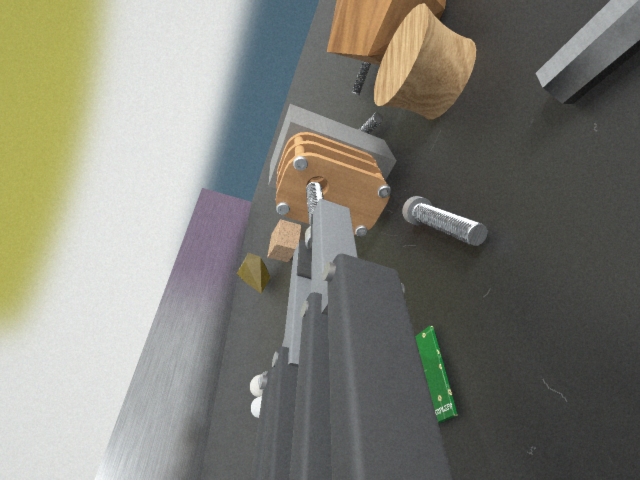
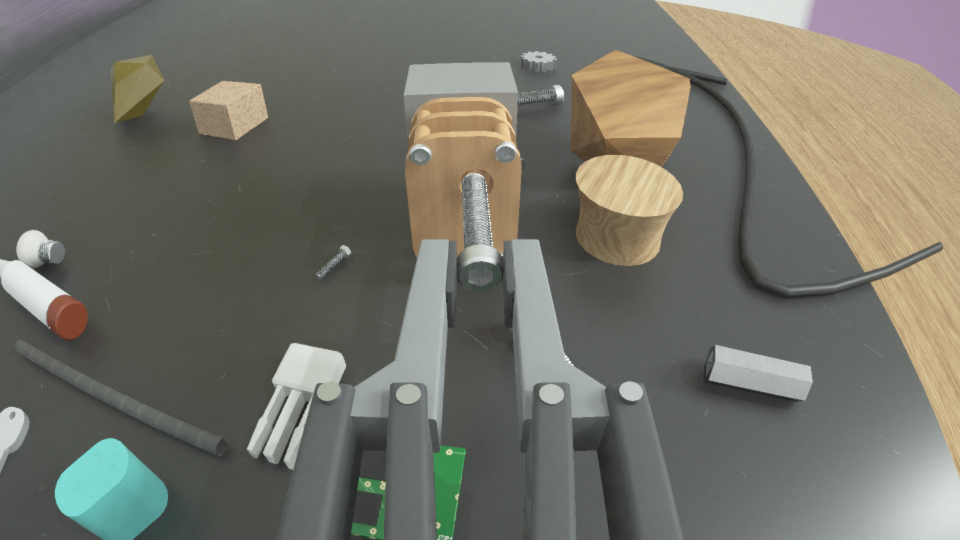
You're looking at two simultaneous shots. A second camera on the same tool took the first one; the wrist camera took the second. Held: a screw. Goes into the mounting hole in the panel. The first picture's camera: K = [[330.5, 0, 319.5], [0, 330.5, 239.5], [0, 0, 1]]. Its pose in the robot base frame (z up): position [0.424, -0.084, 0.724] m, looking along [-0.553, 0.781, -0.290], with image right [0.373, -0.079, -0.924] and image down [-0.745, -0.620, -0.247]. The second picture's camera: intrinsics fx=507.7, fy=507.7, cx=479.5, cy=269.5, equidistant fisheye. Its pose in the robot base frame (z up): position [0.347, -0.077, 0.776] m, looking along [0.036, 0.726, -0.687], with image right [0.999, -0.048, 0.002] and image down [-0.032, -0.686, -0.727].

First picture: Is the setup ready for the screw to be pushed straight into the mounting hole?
Not yet. Move the screw 2.0 mm right. Then push it straight in.
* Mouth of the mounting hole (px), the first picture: [317, 186]
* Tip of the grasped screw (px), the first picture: [313, 188]
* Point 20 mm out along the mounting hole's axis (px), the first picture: [321, 208]
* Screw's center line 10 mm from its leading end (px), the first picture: [315, 199]
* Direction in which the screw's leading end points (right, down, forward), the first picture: [-0.08, -0.62, 0.78]
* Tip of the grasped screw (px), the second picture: [473, 182]
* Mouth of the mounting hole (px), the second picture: [476, 184]
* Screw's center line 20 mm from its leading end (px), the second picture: [476, 220]
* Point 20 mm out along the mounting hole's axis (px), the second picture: [479, 221]
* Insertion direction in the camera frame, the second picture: [-0.05, -0.69, 0.73]
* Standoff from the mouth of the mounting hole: 1.8 mm
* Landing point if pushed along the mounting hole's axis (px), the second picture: [473, 179]
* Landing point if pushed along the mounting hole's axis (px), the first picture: [313, 186]
